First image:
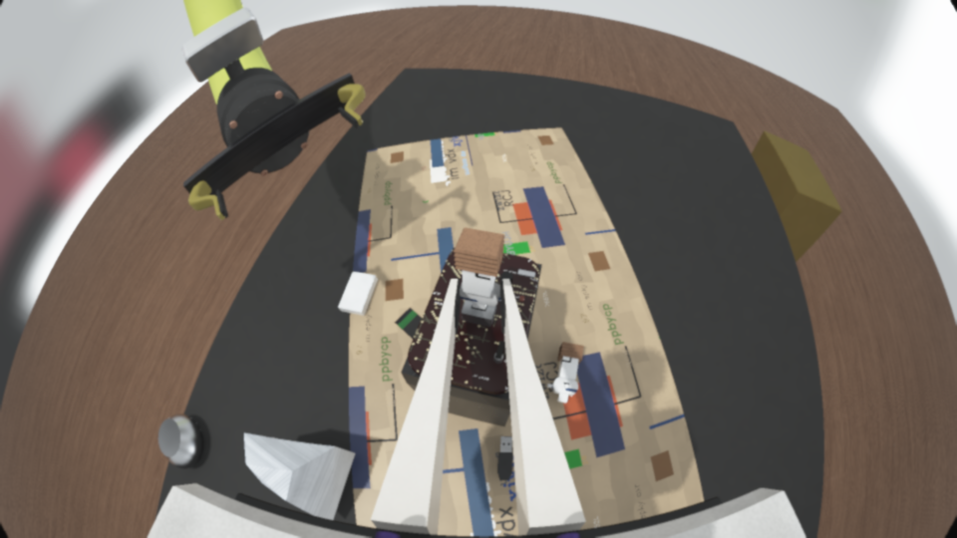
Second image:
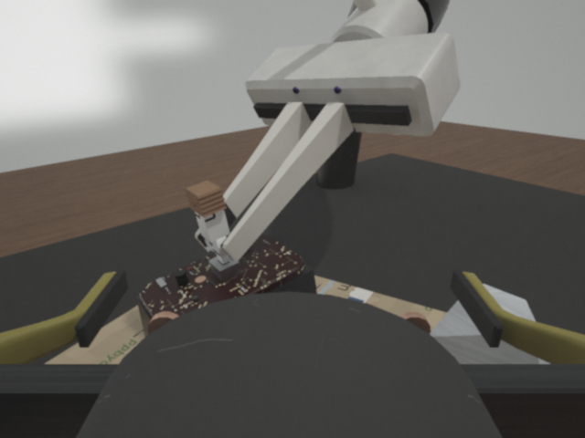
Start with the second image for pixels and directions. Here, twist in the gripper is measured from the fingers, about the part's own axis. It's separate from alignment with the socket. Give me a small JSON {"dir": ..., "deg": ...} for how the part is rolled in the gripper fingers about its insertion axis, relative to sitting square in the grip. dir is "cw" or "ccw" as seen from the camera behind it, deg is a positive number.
{"dir": "cw", "deg": 14}
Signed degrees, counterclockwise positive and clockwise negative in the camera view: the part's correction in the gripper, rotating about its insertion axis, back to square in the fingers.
14°
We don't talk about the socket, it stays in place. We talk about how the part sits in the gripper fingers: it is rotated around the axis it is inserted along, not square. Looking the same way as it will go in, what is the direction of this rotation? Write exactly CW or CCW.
CW
